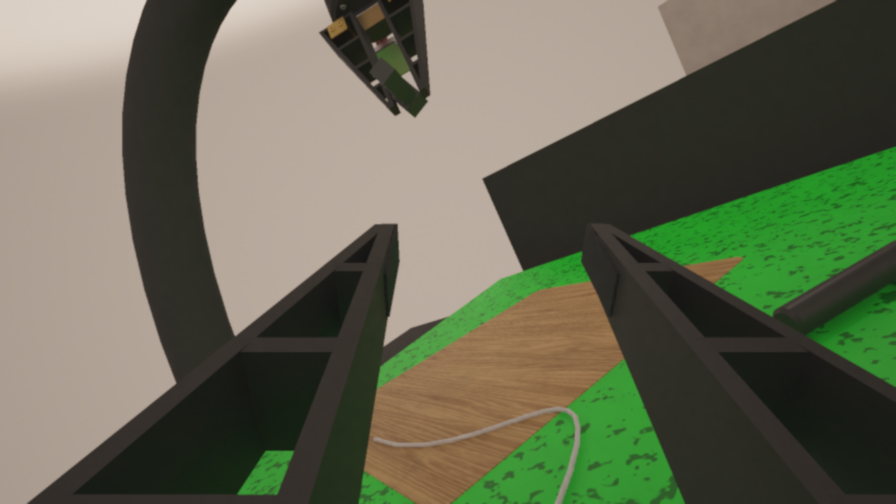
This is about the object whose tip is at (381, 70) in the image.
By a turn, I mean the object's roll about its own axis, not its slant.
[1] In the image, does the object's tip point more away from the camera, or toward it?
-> Toward

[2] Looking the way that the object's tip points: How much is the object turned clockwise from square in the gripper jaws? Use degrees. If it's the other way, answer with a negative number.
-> +22

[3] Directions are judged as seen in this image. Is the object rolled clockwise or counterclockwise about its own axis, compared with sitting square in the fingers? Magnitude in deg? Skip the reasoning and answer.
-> Counterclockwise, 22 deg

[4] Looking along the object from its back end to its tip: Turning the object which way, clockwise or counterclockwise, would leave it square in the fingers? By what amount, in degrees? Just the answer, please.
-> Counterclockwise, 22 deg
